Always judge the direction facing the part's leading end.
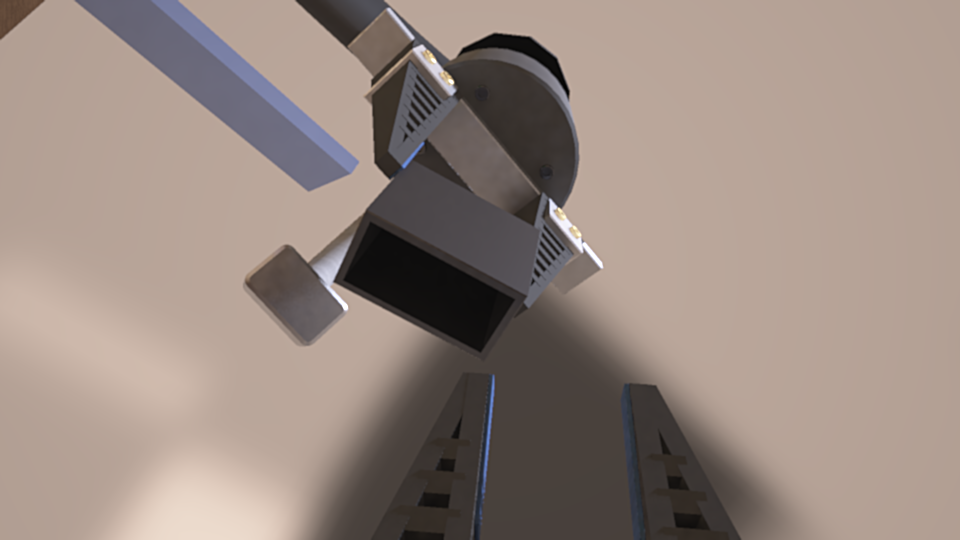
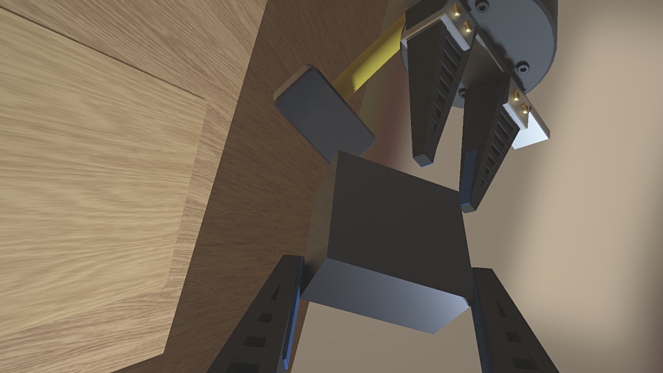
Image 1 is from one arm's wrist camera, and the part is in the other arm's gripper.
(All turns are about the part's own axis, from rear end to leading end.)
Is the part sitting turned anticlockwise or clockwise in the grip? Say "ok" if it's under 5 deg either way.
anticlockwise
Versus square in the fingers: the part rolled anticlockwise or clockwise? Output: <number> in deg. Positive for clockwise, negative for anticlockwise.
-21.8
